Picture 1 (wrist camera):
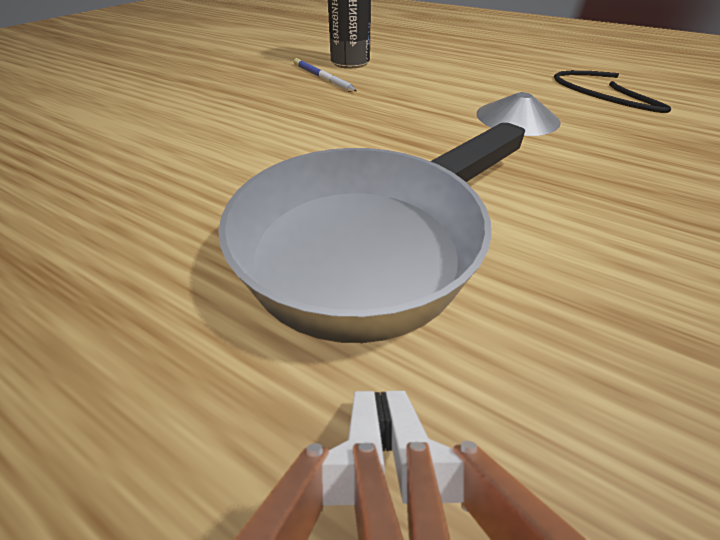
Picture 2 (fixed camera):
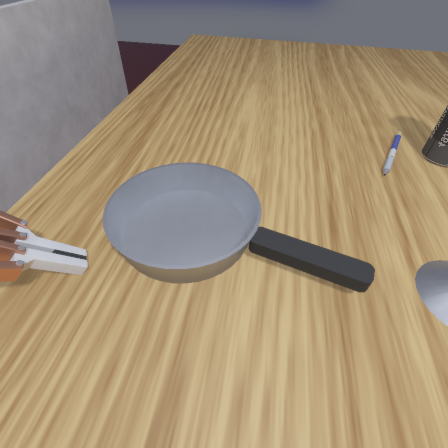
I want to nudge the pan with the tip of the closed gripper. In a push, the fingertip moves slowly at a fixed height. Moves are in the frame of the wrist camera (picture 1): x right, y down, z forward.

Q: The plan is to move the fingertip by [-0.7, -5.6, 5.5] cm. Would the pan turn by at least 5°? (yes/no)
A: no

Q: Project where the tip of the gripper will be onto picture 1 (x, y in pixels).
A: [363, 274]
